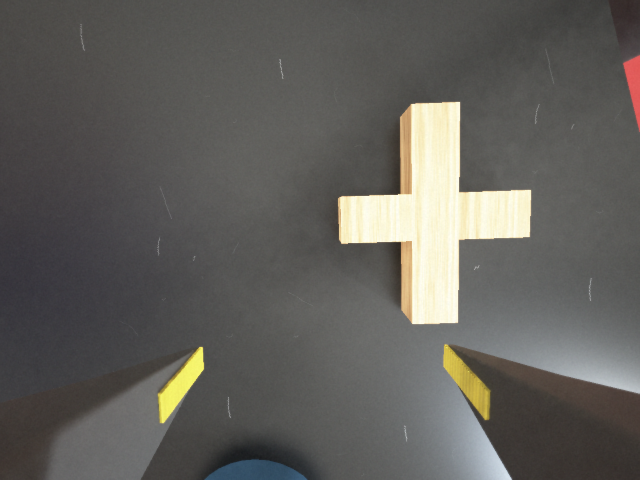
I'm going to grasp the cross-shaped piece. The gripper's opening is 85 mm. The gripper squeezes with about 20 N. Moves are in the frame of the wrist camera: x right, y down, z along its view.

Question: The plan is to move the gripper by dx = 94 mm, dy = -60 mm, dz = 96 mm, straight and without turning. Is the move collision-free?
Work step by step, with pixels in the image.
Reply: Path of the gripper's tip: (323, 356) to (462, 211)
Height above the table: 107 mm to 6 mm
After 117 mm, a finger hits the cross-shaped piece at (518, 221).
Answer: No

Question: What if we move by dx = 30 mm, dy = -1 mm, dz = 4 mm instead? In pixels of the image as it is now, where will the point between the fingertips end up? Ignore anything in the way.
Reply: (404, 348)

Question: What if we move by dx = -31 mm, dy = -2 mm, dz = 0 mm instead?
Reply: (234, 351)

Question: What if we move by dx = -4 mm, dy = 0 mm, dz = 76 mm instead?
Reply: (314, 308)

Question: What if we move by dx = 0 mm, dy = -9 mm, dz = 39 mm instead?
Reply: (322, 307)

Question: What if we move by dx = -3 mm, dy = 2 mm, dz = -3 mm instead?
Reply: (314, 365)

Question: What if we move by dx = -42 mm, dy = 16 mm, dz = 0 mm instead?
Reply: (203, 401)

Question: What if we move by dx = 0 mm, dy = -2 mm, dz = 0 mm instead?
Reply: (323, 352)
